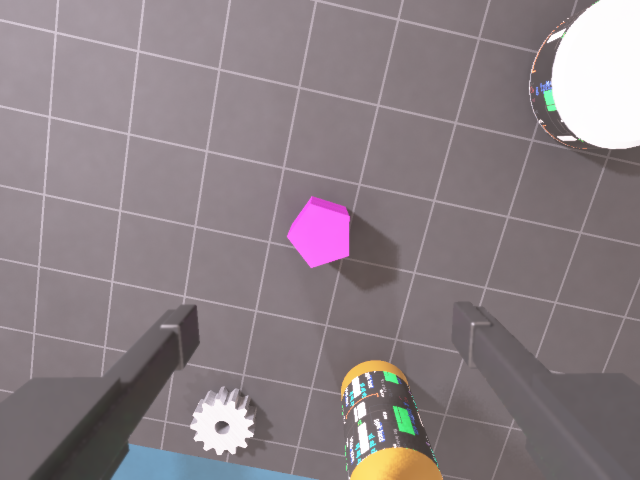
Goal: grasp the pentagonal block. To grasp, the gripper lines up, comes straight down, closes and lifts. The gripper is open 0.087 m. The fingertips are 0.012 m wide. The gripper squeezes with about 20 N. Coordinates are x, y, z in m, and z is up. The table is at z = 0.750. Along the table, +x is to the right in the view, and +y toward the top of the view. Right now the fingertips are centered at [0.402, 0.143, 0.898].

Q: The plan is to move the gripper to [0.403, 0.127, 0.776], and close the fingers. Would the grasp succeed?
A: No.

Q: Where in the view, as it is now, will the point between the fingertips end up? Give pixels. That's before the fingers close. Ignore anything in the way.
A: [326, 267]

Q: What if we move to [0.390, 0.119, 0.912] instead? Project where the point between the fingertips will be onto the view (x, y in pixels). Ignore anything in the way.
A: [289, 410]

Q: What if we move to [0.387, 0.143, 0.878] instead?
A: [286, 302]

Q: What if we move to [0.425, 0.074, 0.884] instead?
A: [380, 463]

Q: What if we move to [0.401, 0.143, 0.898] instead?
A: [324, 323]

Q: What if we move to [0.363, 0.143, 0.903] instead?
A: [207, 328]
